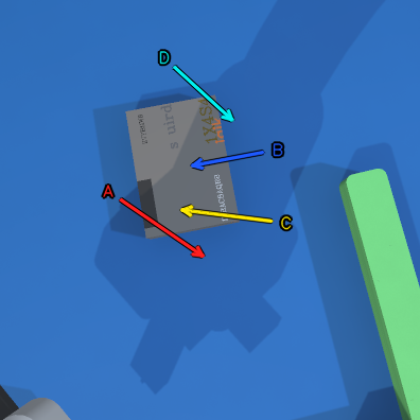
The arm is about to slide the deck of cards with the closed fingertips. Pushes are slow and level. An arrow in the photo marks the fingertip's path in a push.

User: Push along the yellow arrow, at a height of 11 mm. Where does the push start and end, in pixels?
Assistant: From (271, 221) to (182, 209)

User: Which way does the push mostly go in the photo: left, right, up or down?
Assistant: left

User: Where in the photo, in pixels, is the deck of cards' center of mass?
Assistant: (183, 167)

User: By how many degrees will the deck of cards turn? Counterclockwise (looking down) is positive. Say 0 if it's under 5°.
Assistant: -40
